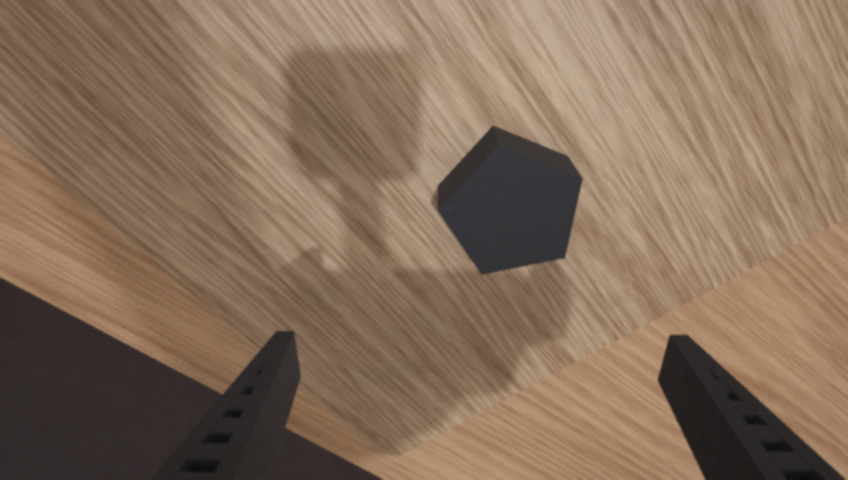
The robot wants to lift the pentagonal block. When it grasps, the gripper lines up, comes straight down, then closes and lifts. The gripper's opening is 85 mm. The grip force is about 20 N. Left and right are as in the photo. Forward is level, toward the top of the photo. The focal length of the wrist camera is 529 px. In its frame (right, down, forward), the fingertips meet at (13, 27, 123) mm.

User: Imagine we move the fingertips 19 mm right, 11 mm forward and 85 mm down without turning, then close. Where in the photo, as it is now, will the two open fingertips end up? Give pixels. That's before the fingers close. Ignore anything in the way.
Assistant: (399, 176) and (634, 177)

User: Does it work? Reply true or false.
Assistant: true

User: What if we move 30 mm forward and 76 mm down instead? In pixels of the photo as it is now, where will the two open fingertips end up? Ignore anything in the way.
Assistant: (340, 132) and (596, 132)

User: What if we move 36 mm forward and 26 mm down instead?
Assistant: (306, 169) and (654, 169)

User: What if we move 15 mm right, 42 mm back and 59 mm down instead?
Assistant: (386, 338) and (618, 340)
